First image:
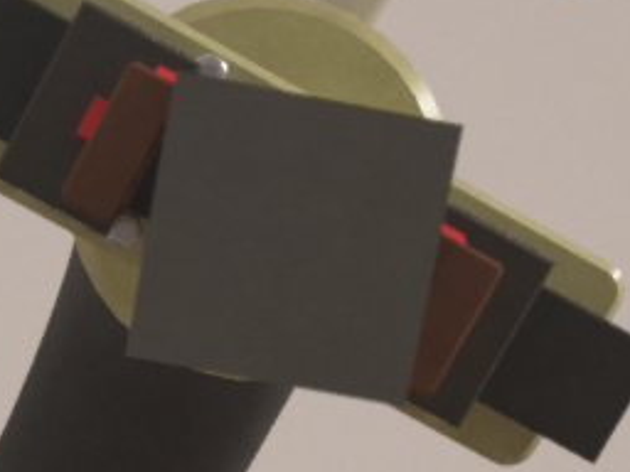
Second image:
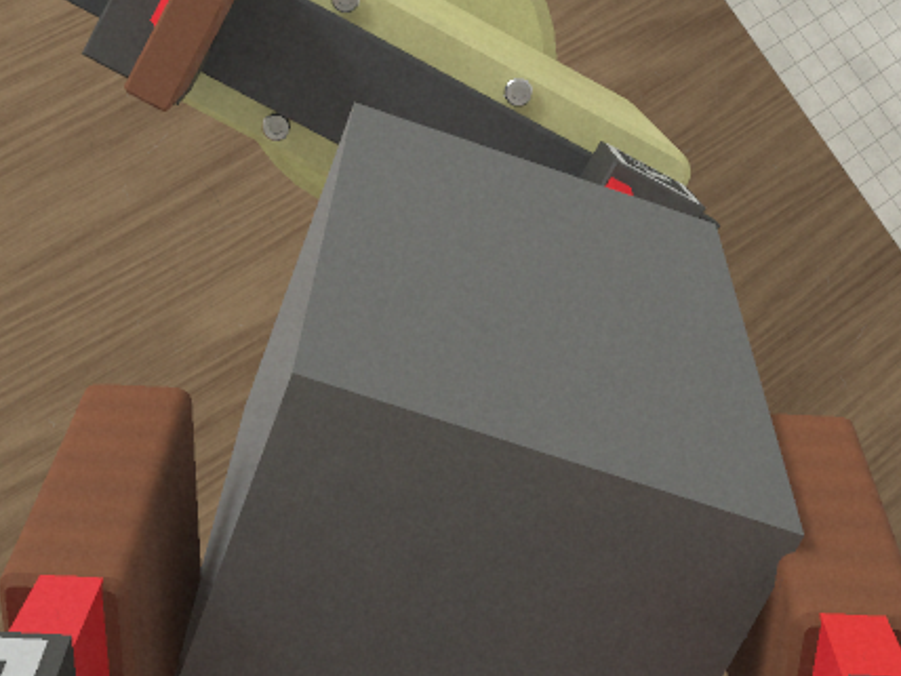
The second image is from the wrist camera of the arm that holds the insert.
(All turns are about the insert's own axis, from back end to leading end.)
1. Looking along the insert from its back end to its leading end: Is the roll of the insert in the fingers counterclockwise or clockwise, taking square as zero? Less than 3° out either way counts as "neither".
Clockwise
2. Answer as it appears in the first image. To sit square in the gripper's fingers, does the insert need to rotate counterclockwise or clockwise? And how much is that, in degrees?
Clockwise, 18°
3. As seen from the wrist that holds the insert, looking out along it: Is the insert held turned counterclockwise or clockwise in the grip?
Clockwise
